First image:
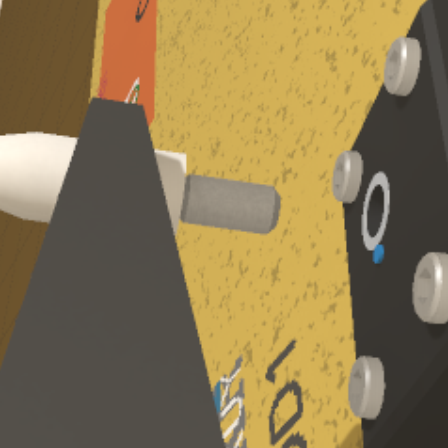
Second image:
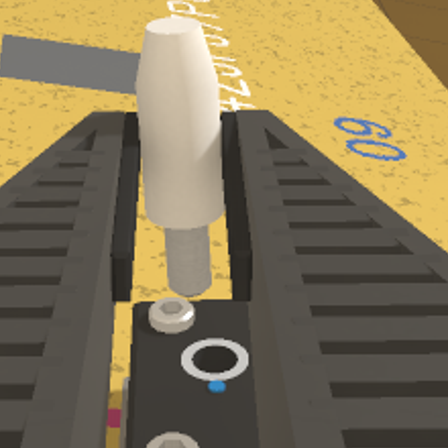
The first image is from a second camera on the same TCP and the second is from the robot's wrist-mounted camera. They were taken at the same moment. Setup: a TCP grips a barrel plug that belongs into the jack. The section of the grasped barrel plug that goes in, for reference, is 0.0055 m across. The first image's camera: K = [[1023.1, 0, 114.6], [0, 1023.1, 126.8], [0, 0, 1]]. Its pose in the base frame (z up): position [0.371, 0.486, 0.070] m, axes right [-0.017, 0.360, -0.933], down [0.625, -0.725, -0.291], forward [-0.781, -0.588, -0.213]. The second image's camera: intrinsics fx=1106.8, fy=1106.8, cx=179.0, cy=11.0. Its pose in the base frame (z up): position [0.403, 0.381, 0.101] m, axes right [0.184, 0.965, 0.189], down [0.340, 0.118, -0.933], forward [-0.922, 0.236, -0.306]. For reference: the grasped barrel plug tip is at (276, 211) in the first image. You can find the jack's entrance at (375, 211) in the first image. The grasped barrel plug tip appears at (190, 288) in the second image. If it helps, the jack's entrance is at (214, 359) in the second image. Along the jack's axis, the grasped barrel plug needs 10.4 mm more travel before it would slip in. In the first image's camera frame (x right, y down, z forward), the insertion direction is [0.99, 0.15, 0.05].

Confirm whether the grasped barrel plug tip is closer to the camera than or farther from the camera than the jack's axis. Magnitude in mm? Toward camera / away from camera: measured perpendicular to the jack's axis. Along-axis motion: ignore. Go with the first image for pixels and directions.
2.3 mm farther
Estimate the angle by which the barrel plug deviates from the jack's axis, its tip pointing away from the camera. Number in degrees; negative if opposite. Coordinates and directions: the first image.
-1.8
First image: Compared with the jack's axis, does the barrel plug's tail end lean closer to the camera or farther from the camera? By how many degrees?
1.8° farther
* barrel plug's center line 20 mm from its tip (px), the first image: (99, 185)
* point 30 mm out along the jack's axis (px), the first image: (105, 170)
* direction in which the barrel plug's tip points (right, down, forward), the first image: [0.99, 0.14, 0.02]
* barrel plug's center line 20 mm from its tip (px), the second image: (180, 141)
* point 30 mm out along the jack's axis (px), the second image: (209, 145)
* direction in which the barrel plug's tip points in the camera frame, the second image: [0.06, 0.95, 0.30]
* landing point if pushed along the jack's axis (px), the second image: (192, 359)
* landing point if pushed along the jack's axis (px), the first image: (367, 224)
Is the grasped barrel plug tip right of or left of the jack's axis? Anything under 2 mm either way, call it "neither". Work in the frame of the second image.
left
